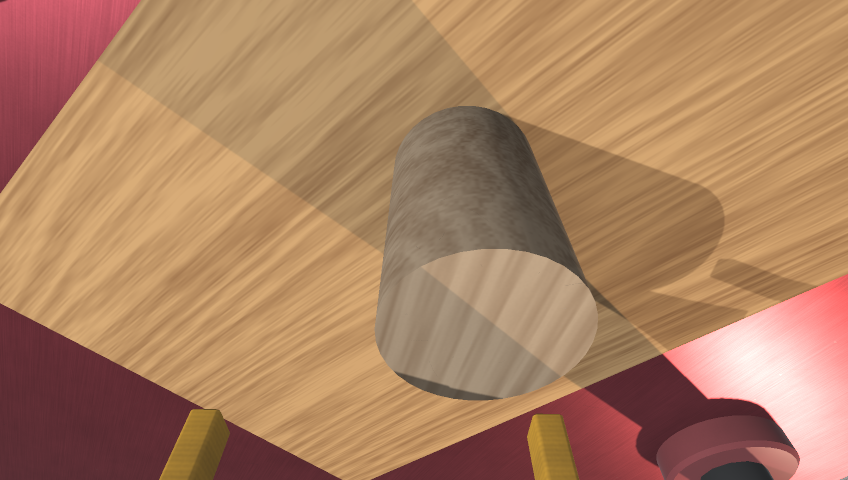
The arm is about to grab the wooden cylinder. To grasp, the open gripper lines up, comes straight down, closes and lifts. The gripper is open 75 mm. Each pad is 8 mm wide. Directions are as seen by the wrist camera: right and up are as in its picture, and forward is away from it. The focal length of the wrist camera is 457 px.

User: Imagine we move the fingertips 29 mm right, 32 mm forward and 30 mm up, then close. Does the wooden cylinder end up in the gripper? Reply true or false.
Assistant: true

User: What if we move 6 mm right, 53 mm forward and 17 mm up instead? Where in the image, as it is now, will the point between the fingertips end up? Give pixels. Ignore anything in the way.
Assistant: (408, 319)

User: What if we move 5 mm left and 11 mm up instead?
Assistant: (356, 378)

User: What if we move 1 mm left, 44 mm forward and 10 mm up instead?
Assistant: (387, 343)

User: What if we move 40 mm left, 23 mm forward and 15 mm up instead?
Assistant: (251, 340)

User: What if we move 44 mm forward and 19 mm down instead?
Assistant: (390, 426)
